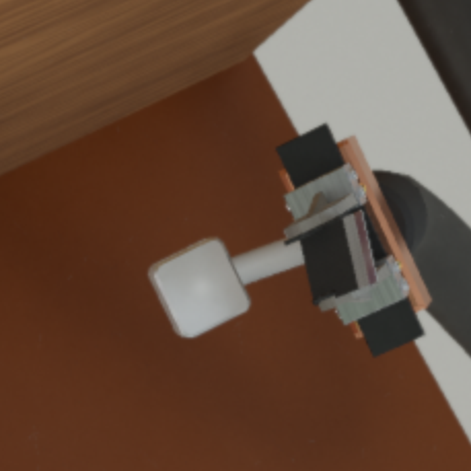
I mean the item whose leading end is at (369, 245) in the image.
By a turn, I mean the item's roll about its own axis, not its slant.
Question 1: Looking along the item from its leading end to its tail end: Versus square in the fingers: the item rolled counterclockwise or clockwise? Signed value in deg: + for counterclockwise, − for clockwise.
-17
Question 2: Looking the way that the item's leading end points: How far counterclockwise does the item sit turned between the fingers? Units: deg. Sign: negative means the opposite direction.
+17
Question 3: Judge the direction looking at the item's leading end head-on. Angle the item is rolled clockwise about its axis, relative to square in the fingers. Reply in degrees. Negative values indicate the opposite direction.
+17
